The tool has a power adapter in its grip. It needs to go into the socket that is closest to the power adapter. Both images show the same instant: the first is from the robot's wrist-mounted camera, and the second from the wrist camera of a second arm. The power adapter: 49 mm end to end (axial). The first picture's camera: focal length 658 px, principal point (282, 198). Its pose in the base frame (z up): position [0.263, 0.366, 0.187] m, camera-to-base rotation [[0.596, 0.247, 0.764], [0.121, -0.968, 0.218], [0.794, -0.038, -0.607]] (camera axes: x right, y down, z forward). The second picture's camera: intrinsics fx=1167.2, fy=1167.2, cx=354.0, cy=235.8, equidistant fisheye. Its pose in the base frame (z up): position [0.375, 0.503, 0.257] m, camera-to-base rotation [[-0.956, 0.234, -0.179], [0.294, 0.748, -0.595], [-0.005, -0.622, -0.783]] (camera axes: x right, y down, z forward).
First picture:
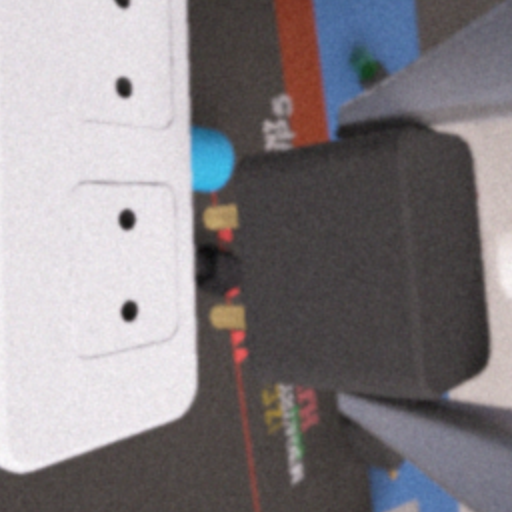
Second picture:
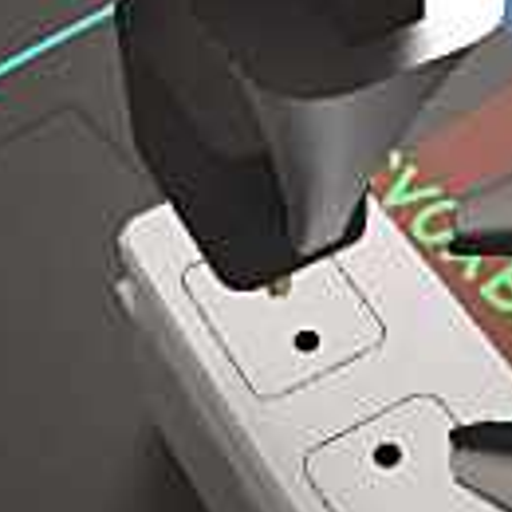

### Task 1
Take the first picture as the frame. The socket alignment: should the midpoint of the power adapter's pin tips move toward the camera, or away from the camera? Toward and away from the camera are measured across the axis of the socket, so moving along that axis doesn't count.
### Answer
toward
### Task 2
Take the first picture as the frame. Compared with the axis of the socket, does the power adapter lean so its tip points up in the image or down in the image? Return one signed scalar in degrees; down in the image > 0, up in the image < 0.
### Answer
3
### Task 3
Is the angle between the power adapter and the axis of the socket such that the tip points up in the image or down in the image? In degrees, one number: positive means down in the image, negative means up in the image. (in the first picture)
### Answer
3
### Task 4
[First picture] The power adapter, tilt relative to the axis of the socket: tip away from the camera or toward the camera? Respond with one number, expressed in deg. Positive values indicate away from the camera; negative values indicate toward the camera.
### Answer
1
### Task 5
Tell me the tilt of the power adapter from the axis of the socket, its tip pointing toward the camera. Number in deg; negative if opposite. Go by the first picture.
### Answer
-1
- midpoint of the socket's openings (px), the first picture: (128, 265)
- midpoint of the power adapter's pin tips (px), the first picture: (213, 267)
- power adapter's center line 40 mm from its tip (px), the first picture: (396, 259)
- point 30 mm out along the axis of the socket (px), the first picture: (237, 269)
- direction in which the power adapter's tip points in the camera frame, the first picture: [-0.78, 0.10, 0.61]
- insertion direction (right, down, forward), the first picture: [-0.79, 0.04, 0.61]
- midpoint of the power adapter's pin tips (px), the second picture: (251, 249)
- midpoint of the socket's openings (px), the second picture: (281, 304)
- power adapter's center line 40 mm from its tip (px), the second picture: (241, 90)
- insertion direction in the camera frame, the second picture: [0.01, 0.62, 0.78]
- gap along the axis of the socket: 19.9 mm
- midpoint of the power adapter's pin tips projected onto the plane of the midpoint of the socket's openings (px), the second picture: (259, 314)
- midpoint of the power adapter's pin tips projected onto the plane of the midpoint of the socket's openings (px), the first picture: (145, 264)
